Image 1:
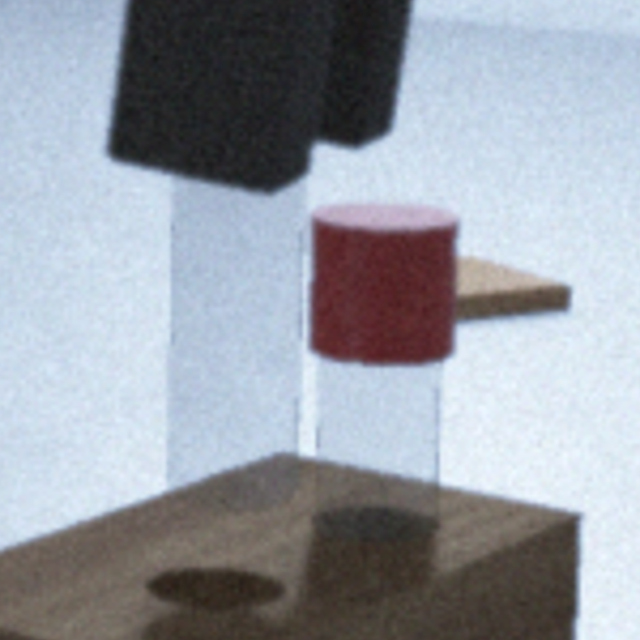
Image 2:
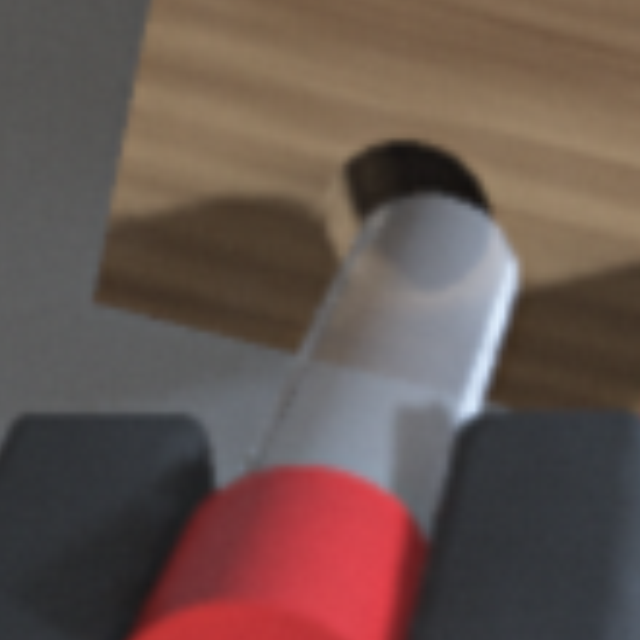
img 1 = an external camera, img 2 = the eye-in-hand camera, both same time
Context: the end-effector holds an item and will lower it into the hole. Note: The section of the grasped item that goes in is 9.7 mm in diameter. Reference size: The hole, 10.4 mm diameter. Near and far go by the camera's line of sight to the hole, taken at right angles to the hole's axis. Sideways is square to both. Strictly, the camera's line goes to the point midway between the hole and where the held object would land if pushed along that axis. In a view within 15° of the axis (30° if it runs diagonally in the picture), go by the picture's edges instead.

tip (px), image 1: [232, 495]
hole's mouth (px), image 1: [215, 587]
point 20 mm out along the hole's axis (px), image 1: [221, 324]
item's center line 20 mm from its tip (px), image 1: [237, 232]
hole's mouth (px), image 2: [408, 218]
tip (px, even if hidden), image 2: [434, 265]
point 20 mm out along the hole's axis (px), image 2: [341, 368]
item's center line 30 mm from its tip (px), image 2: [327, 535]
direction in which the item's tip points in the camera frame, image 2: [0.02, -0.32, 0.95]
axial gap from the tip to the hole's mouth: 6.4 mm
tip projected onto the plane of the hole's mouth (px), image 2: [452, 221]
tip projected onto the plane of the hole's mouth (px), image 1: [230, 578]

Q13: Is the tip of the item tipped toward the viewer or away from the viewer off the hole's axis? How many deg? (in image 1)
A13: 0 degrees

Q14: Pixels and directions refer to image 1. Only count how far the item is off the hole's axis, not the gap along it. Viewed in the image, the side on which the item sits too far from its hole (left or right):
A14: Right

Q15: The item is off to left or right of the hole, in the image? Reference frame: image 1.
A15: Right

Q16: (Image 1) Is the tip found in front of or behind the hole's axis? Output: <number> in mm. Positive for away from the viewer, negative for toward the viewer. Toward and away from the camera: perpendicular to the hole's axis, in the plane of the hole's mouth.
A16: 2.5

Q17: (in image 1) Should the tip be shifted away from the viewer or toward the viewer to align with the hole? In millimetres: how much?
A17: toward, 2.5 mm

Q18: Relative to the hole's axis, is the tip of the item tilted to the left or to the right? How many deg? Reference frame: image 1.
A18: 0 degrees
